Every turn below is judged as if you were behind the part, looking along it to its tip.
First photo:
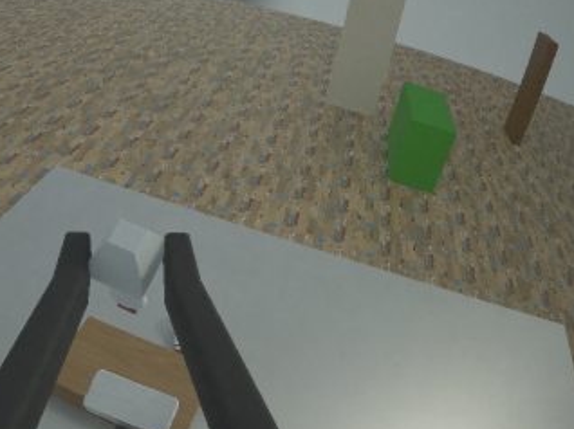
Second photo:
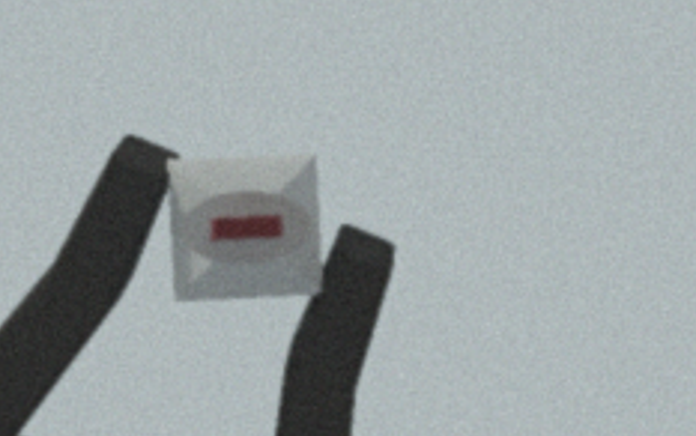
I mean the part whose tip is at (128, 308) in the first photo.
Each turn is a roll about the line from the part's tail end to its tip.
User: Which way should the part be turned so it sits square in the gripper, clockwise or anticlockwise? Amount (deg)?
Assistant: anticlockwise, 25.3°
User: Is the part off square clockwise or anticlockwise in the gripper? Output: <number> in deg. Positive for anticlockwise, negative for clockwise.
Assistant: -25.3
